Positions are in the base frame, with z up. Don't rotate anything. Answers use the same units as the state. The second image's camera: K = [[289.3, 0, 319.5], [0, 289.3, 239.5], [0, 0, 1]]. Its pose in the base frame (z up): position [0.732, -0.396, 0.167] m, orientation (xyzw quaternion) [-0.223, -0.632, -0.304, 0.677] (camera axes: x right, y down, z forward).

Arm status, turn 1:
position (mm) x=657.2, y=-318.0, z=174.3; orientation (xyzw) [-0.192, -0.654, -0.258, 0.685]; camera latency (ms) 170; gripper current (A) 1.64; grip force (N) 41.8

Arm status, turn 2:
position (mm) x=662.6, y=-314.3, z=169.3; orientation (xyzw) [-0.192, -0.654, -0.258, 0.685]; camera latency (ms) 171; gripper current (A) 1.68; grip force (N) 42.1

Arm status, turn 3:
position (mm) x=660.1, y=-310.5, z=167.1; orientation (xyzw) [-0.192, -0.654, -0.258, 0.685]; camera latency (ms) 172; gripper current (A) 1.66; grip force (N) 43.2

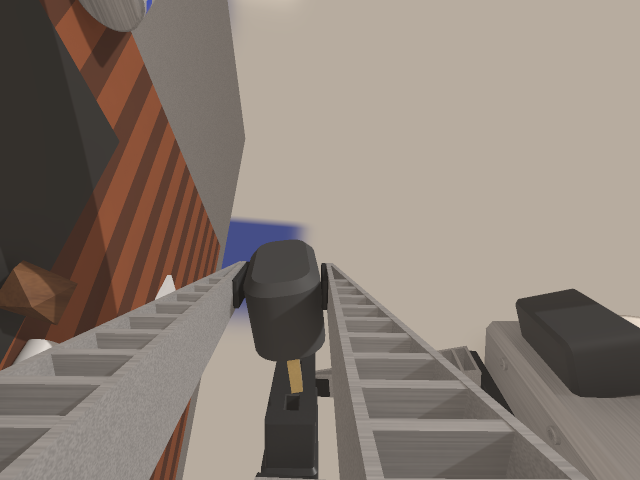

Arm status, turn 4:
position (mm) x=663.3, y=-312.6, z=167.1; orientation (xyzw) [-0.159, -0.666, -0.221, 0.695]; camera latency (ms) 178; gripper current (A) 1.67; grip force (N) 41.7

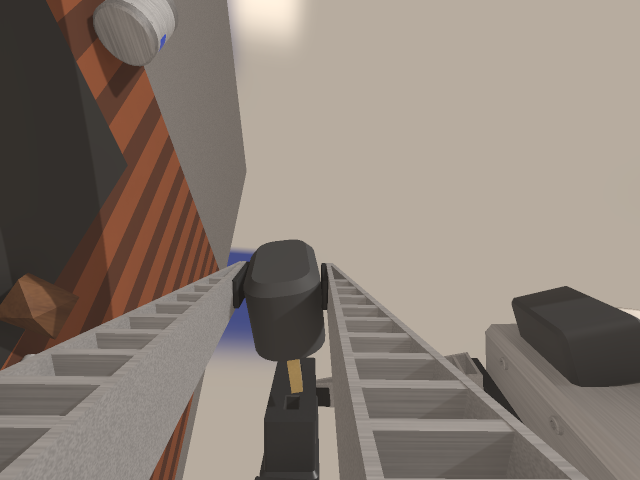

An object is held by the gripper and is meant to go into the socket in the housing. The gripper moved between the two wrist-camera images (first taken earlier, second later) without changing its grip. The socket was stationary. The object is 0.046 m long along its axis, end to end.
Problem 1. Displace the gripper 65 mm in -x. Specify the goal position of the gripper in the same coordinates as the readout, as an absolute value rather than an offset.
x=598.3, y=-312.6, z=167.1
